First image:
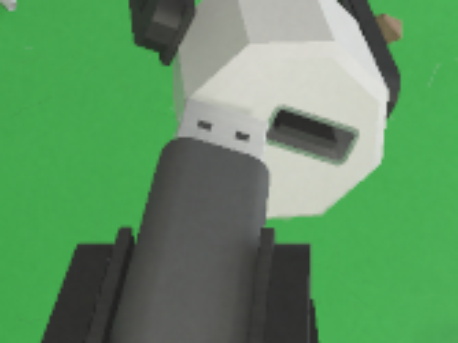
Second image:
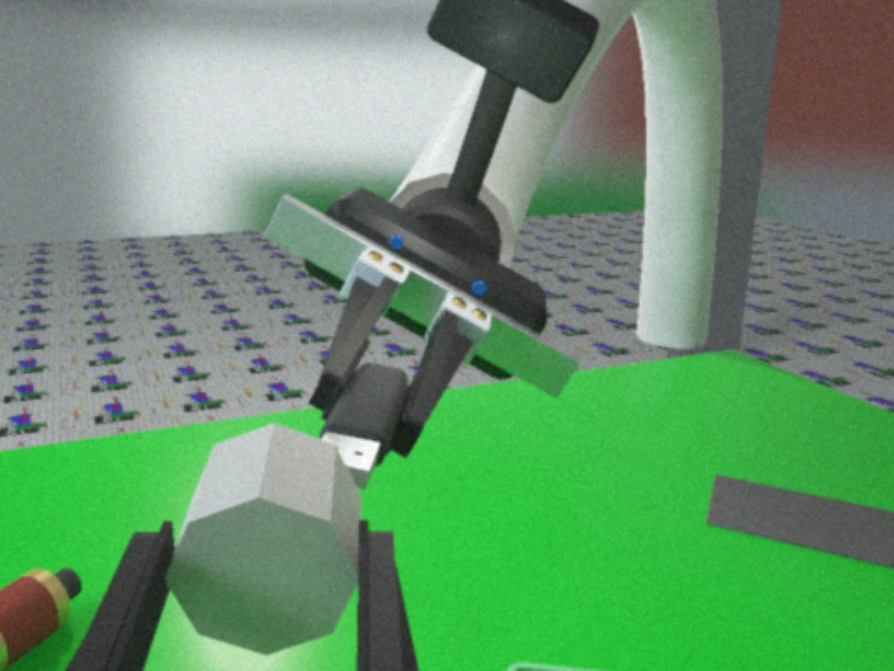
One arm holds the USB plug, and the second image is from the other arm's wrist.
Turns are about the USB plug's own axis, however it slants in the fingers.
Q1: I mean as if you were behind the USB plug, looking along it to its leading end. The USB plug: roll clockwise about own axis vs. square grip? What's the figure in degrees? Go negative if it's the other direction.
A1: 19
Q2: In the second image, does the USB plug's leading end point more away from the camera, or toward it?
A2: Toward
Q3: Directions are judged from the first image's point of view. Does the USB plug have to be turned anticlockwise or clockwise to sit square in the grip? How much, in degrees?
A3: Anticlockwise, 19°
